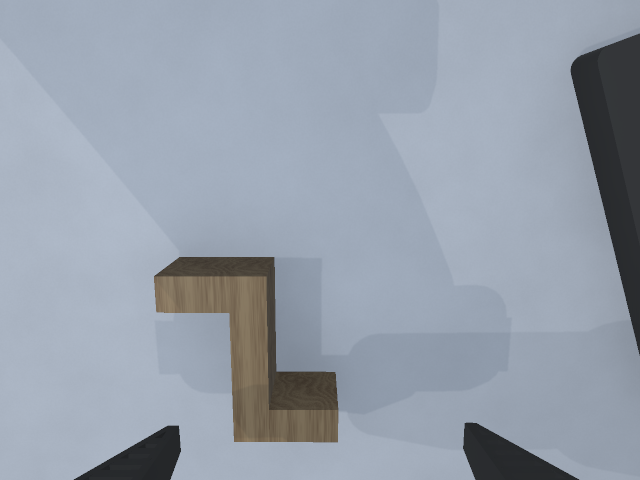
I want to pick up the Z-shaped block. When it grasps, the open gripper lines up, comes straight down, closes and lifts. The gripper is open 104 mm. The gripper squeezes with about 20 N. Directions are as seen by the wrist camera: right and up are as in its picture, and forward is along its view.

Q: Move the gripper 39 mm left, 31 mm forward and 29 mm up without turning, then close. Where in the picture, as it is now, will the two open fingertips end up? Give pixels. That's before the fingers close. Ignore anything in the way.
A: [112, 339] and [351, 337]

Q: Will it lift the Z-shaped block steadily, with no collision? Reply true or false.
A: true

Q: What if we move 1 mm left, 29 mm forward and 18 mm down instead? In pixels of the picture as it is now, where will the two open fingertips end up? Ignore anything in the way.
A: [198, 450] and [439, 447]
